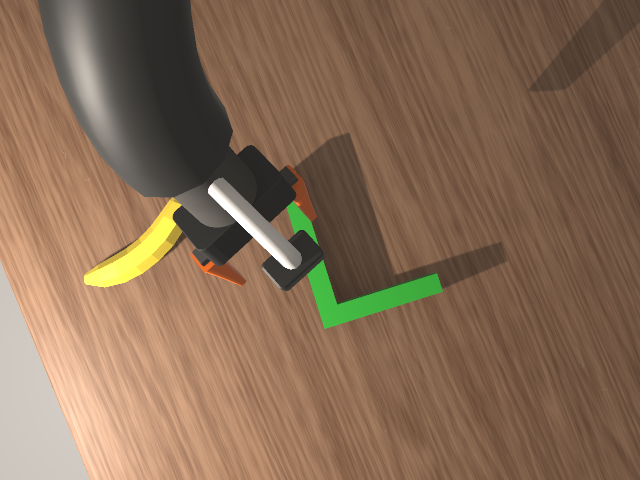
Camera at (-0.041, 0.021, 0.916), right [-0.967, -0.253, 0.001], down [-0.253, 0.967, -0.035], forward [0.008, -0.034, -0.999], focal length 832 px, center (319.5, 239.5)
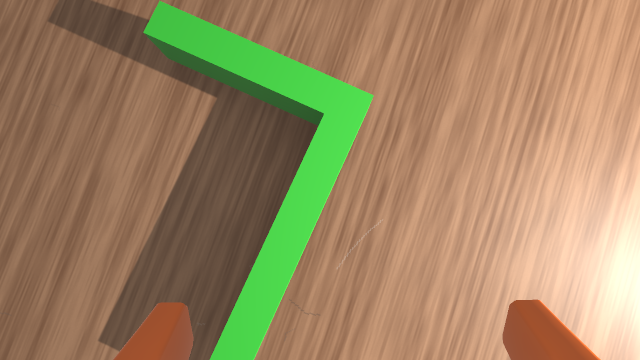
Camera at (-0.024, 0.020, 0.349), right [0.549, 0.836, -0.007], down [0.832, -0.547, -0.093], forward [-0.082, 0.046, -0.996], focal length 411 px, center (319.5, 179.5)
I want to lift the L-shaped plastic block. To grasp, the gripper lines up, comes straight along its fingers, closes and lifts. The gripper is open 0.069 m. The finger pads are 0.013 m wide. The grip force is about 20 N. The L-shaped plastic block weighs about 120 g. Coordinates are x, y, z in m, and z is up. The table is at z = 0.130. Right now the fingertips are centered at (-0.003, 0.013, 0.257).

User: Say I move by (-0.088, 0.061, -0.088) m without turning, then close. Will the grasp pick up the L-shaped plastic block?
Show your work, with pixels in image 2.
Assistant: Open fingertips: (264, 33) and (415, 31)
Their height above the table: 0.039 m
Way in: clear.
Between the pads: nothing. They close 0.008 m to the side of it.
Answer: No
